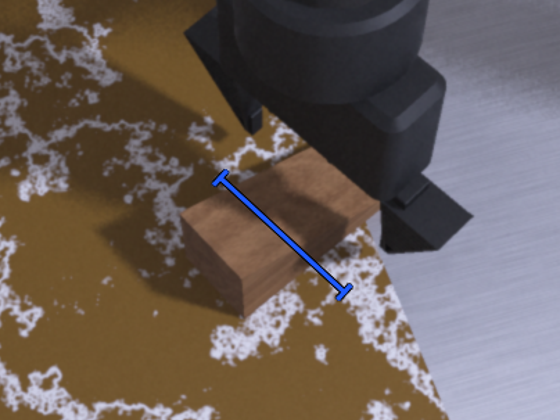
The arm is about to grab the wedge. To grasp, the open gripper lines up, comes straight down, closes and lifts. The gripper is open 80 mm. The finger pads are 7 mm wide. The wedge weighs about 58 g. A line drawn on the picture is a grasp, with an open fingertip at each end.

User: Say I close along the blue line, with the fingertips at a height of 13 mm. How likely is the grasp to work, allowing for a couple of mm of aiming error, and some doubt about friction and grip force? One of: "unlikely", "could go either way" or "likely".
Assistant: likely
